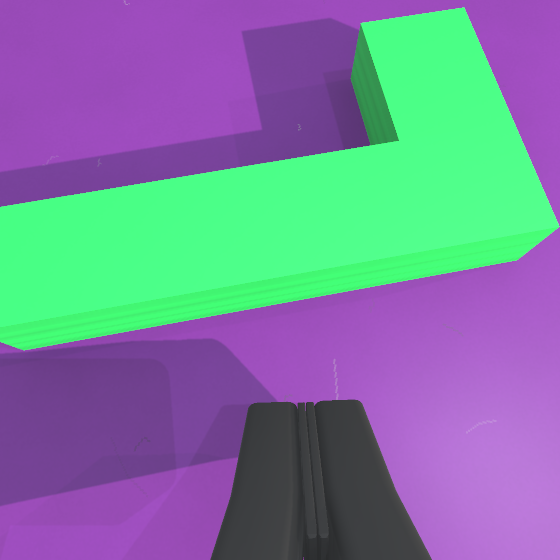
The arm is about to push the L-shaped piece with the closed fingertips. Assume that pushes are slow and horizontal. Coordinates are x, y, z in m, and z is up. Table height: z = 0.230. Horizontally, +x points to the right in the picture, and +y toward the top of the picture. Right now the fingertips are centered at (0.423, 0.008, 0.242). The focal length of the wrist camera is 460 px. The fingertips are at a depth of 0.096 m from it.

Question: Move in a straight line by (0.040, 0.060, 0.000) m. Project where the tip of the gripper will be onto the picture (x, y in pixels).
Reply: (460, 185)

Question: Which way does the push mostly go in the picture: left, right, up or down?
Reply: up

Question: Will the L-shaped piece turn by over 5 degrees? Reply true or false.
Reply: true

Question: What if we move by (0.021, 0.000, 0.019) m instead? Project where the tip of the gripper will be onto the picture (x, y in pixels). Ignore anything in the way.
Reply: (434, 434)
